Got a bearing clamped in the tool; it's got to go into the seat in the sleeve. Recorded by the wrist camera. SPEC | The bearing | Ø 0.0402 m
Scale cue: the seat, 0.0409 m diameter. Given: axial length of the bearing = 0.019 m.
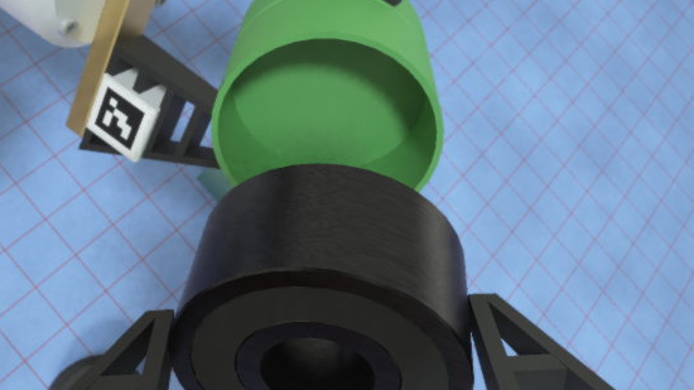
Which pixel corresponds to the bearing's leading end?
(330, 264)
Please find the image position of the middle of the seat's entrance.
(325, 137)
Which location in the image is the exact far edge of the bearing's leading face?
(327, 347)
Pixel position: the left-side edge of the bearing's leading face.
(202, 251)
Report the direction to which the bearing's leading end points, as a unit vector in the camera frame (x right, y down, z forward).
[0.13, -0.55, 0.82]
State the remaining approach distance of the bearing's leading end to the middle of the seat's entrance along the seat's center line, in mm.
29.8 mm
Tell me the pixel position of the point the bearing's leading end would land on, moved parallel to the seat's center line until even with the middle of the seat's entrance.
(334, 155)
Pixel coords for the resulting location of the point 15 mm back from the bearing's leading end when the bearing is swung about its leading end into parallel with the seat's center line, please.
(327, 342)
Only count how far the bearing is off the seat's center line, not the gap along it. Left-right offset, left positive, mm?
-1.7 mm
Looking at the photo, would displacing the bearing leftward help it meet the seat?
Yes
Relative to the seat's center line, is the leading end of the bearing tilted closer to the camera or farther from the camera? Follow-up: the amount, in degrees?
closer, 6°
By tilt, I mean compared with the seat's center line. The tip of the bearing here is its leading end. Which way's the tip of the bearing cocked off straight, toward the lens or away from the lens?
Toward
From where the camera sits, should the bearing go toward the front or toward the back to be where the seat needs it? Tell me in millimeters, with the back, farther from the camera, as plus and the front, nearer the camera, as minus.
-3.9 mm
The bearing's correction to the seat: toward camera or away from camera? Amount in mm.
Toward camera, 3.9 mm.
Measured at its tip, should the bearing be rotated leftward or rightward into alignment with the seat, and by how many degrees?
Leftward, 4°
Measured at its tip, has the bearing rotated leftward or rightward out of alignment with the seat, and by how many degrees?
Rightward, 4°
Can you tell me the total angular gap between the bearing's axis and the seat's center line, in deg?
7°
